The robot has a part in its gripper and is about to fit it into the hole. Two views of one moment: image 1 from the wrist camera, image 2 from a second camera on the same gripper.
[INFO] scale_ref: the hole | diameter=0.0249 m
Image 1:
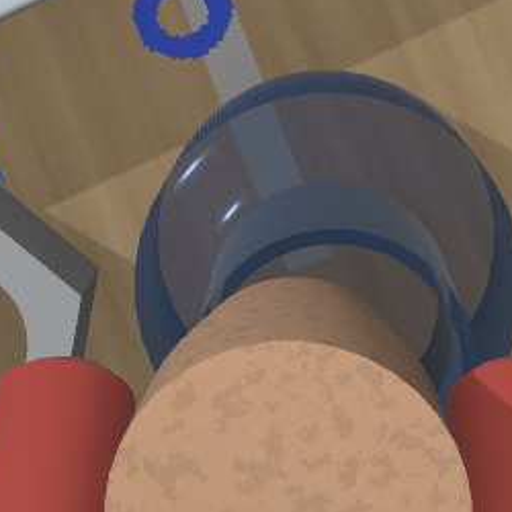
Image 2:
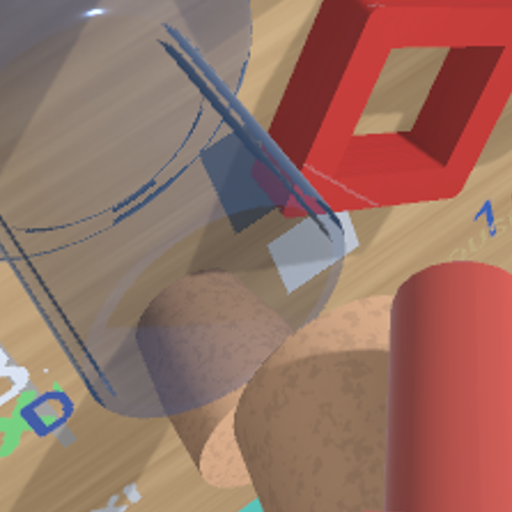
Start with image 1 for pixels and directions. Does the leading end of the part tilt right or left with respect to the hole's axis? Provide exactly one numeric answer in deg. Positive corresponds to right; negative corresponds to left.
1
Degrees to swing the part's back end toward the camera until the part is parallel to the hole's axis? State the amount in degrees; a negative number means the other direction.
2
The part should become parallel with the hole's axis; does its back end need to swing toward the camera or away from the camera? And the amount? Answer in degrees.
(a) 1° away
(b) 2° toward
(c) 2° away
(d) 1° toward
b
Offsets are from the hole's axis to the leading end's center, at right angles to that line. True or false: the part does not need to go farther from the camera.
False
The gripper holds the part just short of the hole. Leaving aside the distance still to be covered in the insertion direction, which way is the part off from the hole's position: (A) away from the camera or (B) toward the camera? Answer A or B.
B
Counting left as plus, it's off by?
4 mm
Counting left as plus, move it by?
-4 mm
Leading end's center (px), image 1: (295, 386)
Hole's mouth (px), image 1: (334, 370)
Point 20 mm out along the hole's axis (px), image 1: (338, 439)
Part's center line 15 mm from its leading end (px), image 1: (291, 452)
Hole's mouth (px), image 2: (220, 309)
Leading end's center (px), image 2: (333, 379)
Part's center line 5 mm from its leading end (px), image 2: (363, 421)
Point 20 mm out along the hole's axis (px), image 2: (336, 465)
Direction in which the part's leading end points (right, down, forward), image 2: [-0.55, -0.60, 0.58]
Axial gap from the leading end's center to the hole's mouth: 14 mm
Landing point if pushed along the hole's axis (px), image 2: (250, 271)
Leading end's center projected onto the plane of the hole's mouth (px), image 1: (296, 341)
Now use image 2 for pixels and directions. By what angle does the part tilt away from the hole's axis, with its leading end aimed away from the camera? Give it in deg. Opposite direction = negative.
2
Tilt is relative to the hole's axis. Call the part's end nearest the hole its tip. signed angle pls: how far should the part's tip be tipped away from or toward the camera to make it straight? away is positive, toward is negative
-2°
